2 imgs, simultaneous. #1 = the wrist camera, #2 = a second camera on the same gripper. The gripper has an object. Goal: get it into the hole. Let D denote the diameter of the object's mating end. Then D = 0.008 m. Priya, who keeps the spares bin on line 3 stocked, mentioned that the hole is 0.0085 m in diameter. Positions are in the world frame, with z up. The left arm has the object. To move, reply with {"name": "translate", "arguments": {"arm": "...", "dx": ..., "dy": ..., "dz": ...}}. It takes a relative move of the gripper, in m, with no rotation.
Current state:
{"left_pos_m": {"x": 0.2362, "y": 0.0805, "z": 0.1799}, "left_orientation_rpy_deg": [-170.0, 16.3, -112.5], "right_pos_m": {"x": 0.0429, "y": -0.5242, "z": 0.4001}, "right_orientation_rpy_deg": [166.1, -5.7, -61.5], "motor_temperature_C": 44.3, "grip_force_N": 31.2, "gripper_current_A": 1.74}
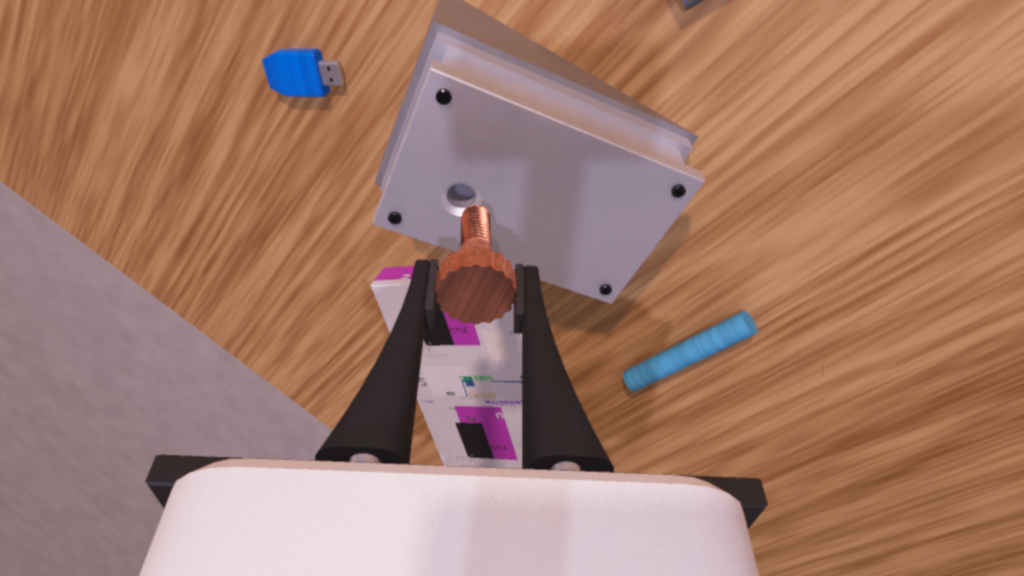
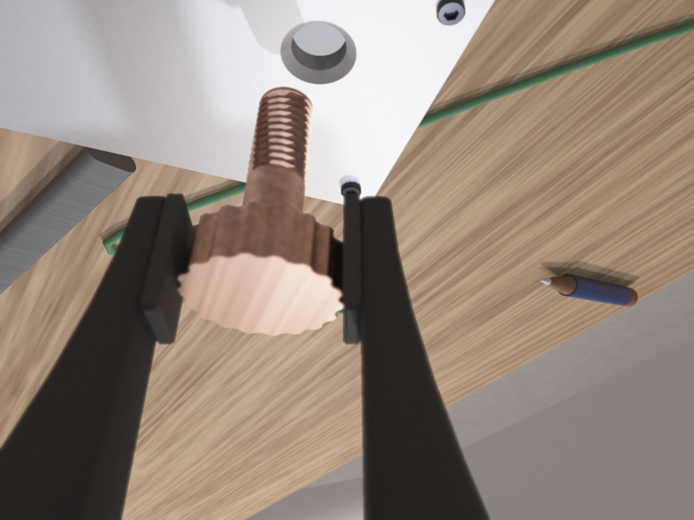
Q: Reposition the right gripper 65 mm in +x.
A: {"name": "translate", "arguments": {"arm": "right", "dx": 0.0650, "dy": 0.0000, "dz": 0.0000}}
